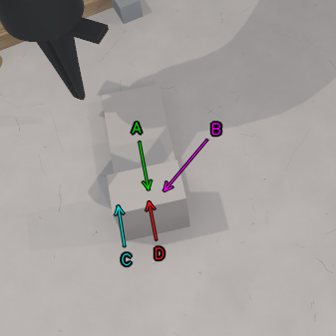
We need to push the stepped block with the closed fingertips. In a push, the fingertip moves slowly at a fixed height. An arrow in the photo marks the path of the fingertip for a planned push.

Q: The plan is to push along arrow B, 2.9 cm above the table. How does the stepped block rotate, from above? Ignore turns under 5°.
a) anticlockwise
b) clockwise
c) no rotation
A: b
